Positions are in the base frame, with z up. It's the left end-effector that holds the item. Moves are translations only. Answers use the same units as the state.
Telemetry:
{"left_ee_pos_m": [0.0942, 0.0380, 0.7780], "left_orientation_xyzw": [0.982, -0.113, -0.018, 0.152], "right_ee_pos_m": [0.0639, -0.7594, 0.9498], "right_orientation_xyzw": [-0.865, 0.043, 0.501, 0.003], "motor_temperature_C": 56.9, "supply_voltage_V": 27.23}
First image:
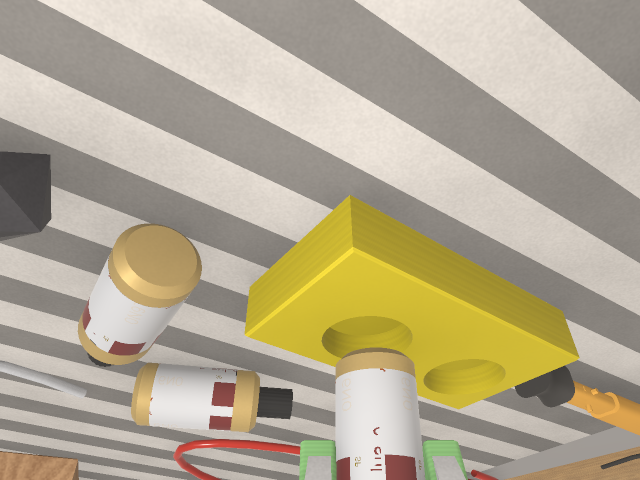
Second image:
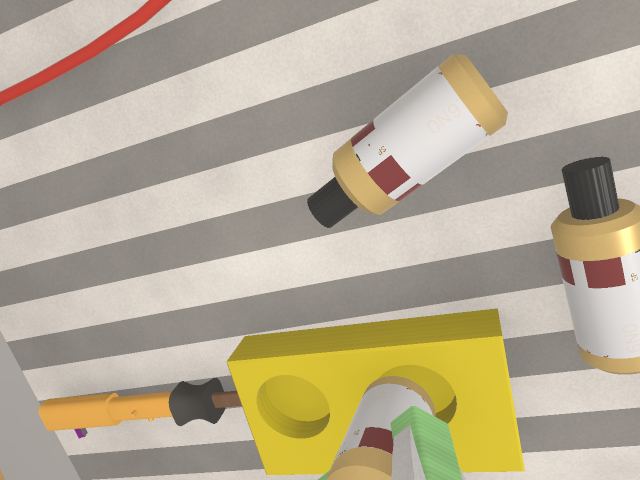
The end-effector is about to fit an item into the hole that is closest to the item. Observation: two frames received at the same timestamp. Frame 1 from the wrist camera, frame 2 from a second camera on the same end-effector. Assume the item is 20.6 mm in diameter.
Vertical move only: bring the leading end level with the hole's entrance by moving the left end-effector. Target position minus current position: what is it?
[0.0000, 0.0000, -0.0038]

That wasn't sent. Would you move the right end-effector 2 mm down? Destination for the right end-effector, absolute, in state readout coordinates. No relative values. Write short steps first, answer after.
Now at [0.0639, -0.7594, 0.9498]
Move by [0.0000, 0.0000, -0.0020]
x: 0.0639 + 0.0000 = 0.0639
y: -0.7594 + 0.0000 = -0.7594
z: 0.9498 - 0.0020 = 0.9478
Final answer: [0.0639, -0.7594, 0.9478]
